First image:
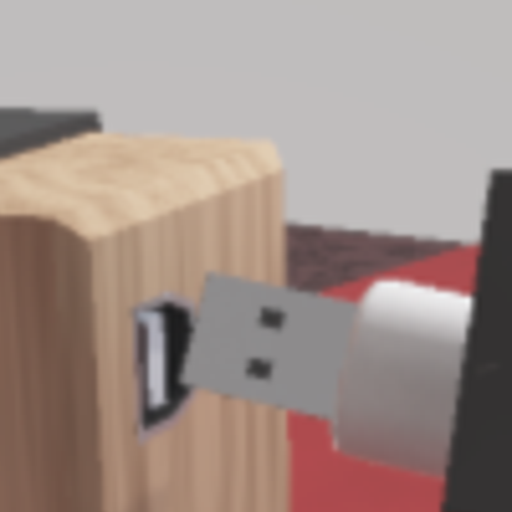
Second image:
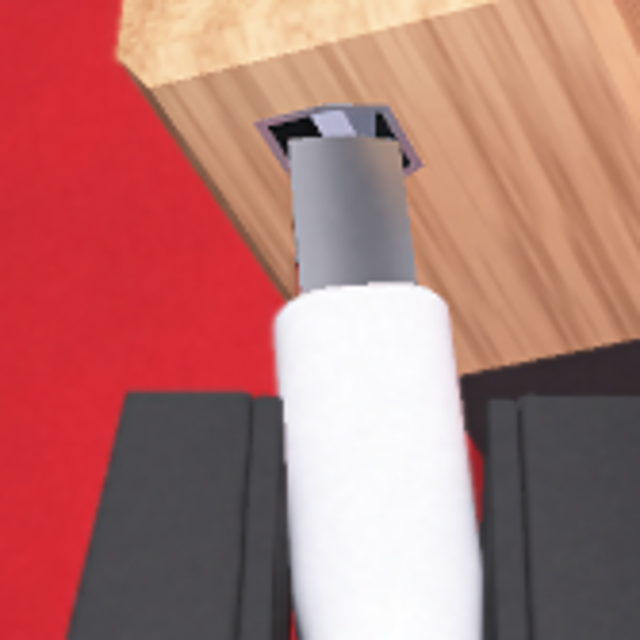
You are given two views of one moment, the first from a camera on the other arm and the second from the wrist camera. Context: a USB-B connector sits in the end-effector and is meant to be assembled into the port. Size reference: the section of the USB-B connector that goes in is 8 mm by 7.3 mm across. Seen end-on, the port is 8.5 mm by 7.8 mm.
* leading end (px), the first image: (209, 333)
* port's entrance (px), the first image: (165, 362)
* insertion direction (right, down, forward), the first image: [-0.87, -0.16, 0.47]
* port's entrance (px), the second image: (343, 150)
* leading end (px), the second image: (344, 165)
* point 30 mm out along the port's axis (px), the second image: (332, 561)
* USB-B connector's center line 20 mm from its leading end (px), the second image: (372, 451)
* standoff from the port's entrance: 3 mm
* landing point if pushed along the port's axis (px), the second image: (345, 129)
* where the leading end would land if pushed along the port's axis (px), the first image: (171, 330)
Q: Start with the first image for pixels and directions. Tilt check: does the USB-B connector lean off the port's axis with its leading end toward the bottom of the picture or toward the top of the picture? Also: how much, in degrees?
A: 7° up
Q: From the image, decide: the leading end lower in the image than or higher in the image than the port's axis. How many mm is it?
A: 2 mm higher
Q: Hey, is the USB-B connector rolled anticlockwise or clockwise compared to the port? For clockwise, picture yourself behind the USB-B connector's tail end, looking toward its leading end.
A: clockwise
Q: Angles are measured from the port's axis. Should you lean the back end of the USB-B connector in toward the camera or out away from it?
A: toward
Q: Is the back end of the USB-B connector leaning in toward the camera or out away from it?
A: away
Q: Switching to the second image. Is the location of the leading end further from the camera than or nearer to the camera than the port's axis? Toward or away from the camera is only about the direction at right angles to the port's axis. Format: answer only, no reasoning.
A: nearer
